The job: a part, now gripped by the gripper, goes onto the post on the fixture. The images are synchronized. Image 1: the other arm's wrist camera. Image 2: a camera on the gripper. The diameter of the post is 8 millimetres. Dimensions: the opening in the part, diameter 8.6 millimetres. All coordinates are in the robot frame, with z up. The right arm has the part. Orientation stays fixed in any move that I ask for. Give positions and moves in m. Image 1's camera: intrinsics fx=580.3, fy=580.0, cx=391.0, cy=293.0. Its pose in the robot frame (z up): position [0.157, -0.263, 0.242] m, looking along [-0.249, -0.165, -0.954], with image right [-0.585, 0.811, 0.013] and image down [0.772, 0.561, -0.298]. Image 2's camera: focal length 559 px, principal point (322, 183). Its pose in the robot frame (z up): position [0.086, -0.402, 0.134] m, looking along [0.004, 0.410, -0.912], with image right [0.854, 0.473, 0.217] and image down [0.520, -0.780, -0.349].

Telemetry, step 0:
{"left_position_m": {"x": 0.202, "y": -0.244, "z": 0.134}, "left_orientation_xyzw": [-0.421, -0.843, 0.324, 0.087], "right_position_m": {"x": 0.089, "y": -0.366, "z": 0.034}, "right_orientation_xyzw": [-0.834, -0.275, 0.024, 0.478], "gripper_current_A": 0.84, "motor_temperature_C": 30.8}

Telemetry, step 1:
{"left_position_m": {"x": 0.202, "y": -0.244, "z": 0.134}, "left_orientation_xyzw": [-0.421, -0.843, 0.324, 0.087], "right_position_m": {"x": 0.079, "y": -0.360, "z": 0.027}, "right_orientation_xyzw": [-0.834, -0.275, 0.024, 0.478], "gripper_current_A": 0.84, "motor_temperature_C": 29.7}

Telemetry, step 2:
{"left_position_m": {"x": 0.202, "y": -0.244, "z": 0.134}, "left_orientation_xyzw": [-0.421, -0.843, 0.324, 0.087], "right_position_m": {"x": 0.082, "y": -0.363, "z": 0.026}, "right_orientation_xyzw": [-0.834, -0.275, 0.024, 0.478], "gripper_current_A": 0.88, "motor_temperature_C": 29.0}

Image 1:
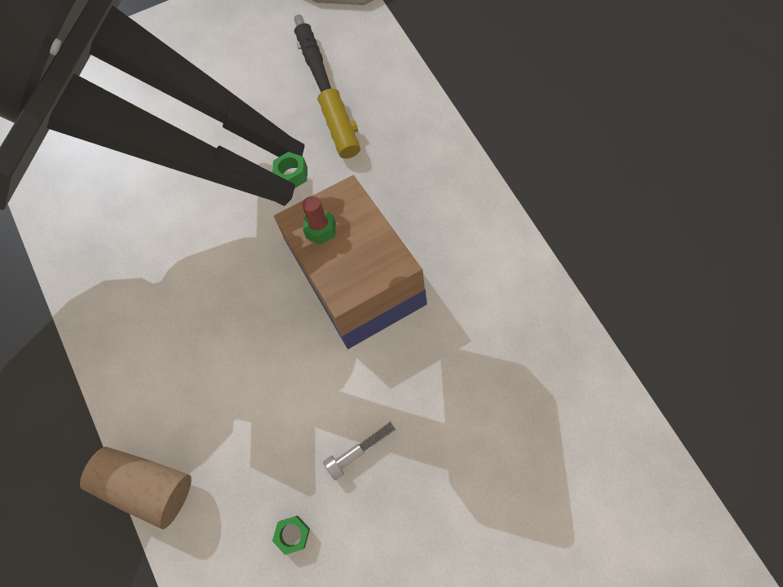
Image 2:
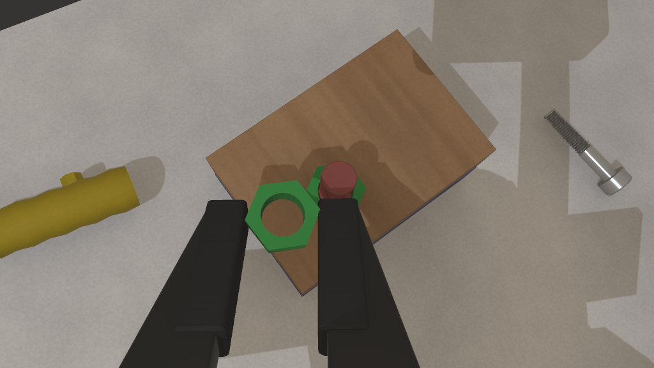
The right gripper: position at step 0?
{"x": 0.089, "y": -0.366, "z": 0.034}
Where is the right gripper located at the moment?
{"x": 0.082, "y": -0.363, "z": 0.026}
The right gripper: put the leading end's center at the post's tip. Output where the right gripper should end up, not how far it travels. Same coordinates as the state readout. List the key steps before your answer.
Now at {"x": 0.082, "y": -0.363, "z": 0.026}
Move by {"x": 0.006, "y": 0.014, "z": 0.001}
x: 0.082 + 0.006 = 0.088
y: -0.363 + 0.014 = -0.349
z: 0.026 + 0.001 = 0.027
Answer: {"x": 0.088, "y": -0.349, "z": 0.027}
